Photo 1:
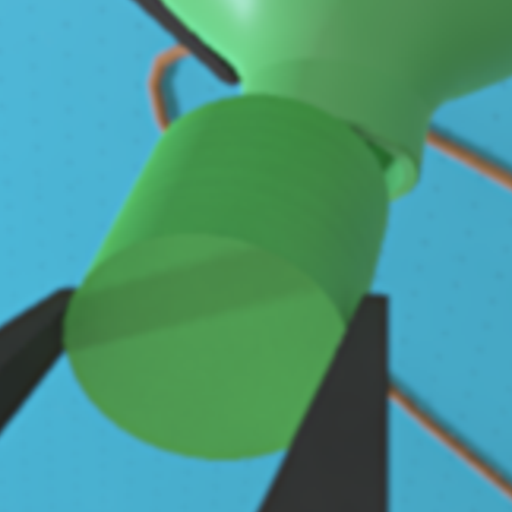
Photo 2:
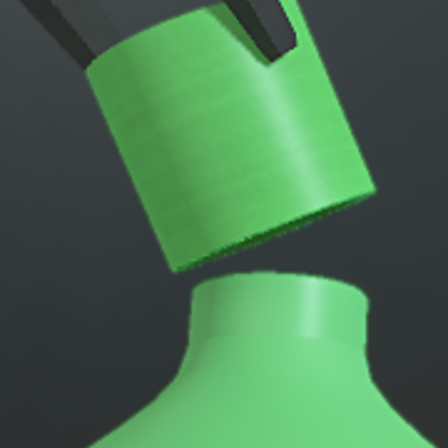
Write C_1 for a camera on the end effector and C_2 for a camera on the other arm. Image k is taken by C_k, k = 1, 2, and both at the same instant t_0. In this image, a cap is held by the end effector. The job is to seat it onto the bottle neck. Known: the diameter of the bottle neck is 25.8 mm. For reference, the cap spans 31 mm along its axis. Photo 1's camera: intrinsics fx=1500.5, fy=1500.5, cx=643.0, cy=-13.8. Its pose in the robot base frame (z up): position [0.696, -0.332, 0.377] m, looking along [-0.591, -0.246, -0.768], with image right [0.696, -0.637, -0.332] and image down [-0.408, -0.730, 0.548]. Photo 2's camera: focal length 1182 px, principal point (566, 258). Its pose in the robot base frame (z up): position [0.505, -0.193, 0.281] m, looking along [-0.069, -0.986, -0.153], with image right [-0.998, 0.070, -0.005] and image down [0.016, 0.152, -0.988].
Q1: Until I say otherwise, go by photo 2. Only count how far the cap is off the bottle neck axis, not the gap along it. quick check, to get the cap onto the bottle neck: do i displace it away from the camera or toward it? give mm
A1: away from the camera, 7.1 mm
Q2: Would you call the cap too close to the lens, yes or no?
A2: Yes
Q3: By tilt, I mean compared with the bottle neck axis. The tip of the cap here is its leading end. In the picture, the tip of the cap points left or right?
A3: right
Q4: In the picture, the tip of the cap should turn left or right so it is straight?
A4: left
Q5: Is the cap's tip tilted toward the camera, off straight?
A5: No.
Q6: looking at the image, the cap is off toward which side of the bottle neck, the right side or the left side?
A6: the left side
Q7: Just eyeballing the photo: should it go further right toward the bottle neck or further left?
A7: It should go further right.
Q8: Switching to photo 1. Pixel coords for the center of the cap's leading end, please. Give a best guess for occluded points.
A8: (268, 198)
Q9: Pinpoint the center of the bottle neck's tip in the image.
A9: (325, 166)
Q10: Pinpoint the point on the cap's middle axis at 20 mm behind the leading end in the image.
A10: (231, 293)
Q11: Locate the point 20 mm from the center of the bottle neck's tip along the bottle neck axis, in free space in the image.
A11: (297, 304)
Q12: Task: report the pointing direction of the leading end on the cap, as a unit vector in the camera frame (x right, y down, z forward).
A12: [-0.01, -0.43, 0.90]
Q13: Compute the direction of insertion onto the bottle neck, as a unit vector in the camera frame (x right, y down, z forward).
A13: [0.05, -0.81, 0.58]
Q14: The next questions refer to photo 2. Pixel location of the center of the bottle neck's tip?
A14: (281, 294)
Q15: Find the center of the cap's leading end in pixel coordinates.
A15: (276, 231)
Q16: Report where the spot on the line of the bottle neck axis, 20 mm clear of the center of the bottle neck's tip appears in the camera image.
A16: (288, 171)
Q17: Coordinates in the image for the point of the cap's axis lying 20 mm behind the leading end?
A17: (222, 106)
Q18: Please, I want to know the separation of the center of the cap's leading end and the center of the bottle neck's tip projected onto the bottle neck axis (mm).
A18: 7.7 mm
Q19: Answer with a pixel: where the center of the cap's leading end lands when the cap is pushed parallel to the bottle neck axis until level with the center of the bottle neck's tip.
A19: (273, 282)
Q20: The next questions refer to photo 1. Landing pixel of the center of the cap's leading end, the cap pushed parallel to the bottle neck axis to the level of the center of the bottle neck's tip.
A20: (279, 146)
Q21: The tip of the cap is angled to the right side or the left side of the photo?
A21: It is angled to the right side.
